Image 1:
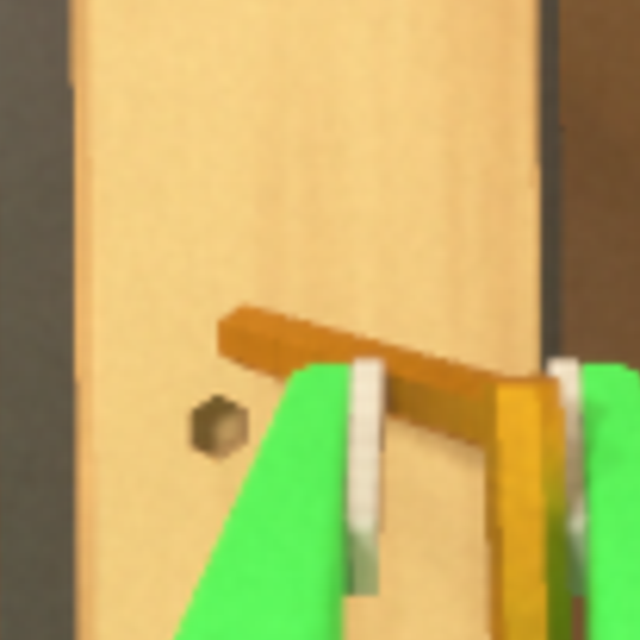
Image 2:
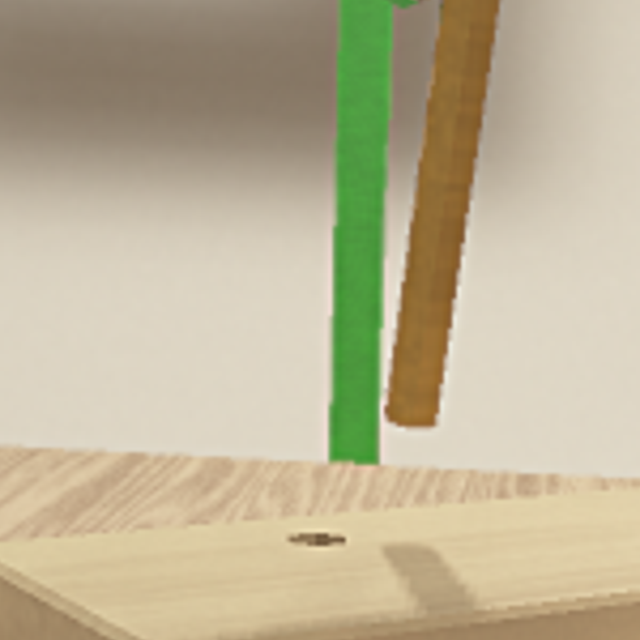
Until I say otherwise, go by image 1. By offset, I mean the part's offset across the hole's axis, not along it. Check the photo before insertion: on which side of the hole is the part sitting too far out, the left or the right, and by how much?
The right, 0.7 mm

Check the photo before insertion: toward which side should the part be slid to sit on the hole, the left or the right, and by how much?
The left, 0.7 mm

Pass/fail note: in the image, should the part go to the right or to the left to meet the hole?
To the left

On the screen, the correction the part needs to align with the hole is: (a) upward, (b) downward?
(b) downward

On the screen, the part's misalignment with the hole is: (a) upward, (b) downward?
(a) upward

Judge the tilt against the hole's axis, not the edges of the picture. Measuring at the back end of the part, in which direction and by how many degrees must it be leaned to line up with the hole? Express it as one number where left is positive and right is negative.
+11°

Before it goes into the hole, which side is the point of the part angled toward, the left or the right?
It's angled toward the left.
